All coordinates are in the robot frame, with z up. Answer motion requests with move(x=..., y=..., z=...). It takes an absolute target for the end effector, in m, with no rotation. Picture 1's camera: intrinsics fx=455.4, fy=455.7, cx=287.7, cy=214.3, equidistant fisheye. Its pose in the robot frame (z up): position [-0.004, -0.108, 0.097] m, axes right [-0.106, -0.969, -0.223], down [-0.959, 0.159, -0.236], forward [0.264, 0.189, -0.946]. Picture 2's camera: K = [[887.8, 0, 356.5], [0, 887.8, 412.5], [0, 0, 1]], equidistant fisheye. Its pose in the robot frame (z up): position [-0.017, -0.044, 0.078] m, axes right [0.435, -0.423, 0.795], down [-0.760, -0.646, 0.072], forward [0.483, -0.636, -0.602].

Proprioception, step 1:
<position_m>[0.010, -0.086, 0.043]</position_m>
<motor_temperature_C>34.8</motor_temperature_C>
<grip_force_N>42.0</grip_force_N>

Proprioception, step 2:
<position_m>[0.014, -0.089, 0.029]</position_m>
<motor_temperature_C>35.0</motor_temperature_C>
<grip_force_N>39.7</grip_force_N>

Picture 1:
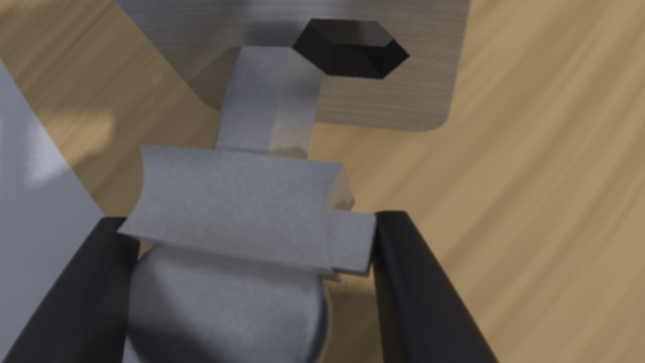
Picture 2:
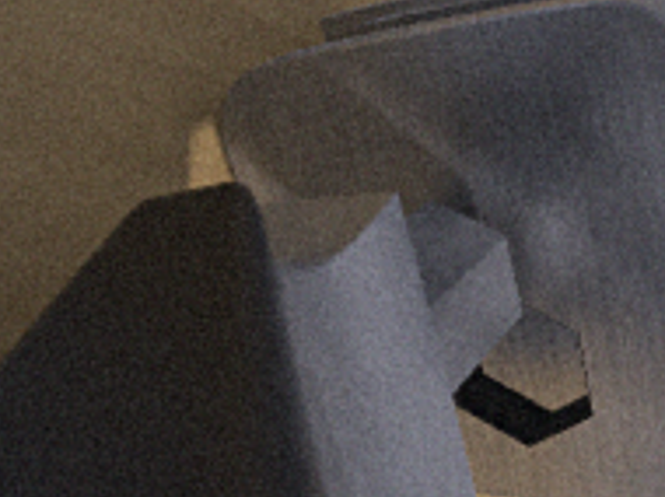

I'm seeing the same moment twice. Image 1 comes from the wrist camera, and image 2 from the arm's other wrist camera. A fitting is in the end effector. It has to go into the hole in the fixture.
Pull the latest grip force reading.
39.7 N
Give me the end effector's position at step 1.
[0.010, -0.086, 0.043]
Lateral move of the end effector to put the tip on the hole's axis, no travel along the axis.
move(x=0.010, y=-0.101, z=0.032)
